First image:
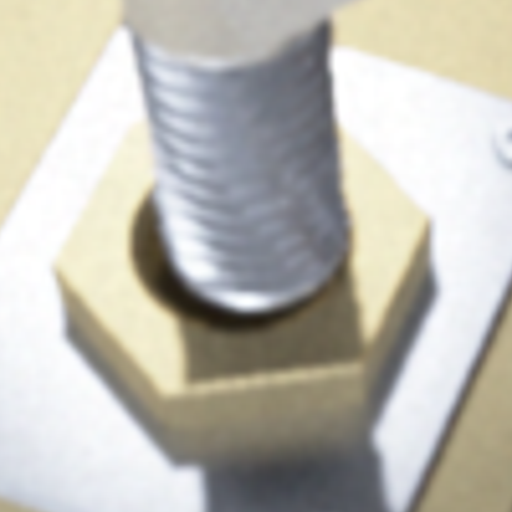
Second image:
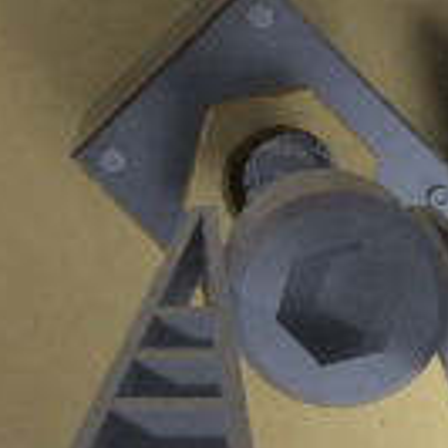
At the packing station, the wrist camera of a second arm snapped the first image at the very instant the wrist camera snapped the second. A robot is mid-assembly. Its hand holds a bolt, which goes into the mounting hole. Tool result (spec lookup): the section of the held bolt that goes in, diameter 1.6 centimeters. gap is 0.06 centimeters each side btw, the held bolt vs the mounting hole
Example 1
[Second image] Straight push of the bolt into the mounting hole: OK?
No. Swing the bolt's rear end 2.5 degrees right, pivoting on its tip. Shift the bolt 1.5 mm left and 1.0 mm down in the image. Then guide it straight in.
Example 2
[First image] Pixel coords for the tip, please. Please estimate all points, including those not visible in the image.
(258,237)
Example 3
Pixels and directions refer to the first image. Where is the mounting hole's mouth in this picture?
(241,237)
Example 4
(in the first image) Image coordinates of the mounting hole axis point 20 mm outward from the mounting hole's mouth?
(222,84)
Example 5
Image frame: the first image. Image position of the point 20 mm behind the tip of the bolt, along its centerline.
(236,74)
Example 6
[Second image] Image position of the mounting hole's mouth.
(280,184)
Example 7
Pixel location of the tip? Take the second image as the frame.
(290,179)
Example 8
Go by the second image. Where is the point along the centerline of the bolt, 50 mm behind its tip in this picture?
(325,270)
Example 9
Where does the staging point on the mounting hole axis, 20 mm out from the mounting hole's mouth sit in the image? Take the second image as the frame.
(296,214)
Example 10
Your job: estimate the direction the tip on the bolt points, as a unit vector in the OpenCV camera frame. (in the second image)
[0.05, -0.07, 1.00]
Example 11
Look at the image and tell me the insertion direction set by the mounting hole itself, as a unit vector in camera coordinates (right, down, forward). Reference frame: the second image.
[0.01, -0.07, 1.00]
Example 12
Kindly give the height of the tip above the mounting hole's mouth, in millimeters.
1.3 mm
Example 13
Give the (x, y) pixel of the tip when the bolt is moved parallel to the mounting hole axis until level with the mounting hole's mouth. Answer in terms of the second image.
(289,178)
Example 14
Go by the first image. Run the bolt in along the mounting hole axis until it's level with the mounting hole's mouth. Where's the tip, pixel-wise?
(259,246)
